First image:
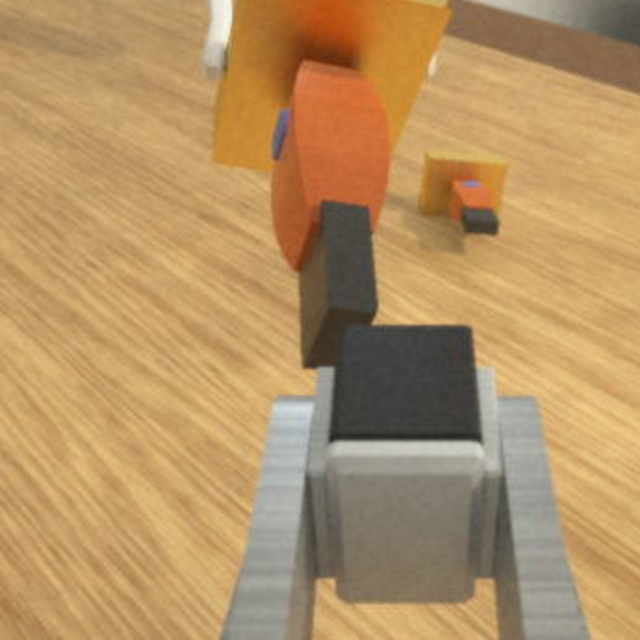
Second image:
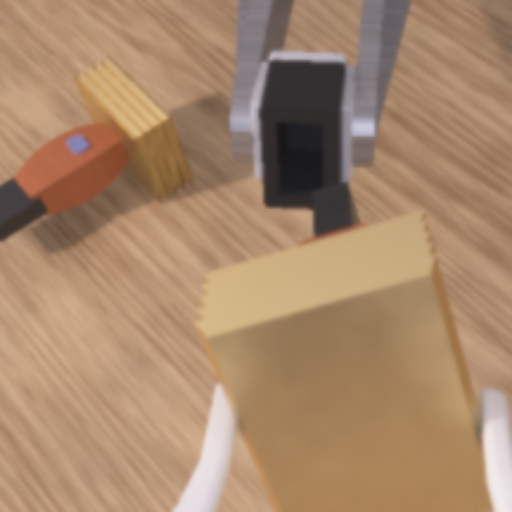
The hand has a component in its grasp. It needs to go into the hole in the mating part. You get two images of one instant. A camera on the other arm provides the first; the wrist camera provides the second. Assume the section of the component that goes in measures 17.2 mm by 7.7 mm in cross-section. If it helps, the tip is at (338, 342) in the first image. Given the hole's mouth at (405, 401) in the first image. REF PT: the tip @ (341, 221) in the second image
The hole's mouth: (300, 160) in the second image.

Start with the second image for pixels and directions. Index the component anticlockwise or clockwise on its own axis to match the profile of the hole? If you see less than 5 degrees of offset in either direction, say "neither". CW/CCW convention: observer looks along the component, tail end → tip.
clockwise

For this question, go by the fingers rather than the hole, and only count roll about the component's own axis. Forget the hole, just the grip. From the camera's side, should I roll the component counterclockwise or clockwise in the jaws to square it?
clockwise

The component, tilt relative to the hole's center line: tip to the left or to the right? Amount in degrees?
3.7 degrees left

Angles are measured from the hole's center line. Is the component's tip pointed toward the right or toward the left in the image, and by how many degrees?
Toward the left, 3.7°

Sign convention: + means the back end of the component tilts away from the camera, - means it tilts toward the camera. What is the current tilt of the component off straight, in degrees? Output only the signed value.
-15.5

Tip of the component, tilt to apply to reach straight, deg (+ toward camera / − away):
15.5°

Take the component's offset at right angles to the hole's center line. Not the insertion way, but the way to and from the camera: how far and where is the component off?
2.2 mm too far from the camera

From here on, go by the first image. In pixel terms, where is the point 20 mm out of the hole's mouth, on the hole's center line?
(405, 310)

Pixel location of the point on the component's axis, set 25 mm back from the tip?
(331, 220)

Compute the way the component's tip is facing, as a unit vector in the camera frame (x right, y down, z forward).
[0.09, 0.81, -0.59]

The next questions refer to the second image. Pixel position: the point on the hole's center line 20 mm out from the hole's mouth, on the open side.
(291, 217)

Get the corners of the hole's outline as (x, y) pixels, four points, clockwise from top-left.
(276, 121), (323, 123), (323, 197), (279, 195)

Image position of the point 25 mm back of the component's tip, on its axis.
(346, 275)

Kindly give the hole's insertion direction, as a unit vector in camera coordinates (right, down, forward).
[0.07, -0.71, 0.70]

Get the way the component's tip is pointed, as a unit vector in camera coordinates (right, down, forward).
[-0.03, -0.51, 0.86]

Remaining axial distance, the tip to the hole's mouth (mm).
16.3 mm

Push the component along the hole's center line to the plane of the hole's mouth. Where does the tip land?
(346, 174)

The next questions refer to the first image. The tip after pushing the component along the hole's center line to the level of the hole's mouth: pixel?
(332, 417)

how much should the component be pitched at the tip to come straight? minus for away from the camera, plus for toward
+14.8°
